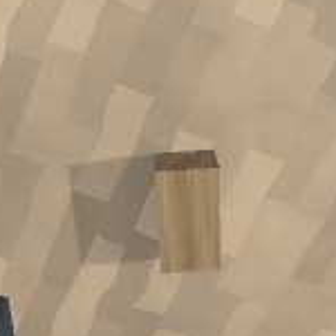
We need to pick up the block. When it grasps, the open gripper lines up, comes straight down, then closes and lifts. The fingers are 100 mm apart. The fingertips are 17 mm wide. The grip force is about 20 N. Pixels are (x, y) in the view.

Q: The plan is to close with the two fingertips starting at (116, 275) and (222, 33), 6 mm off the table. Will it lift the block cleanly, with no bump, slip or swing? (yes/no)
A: no
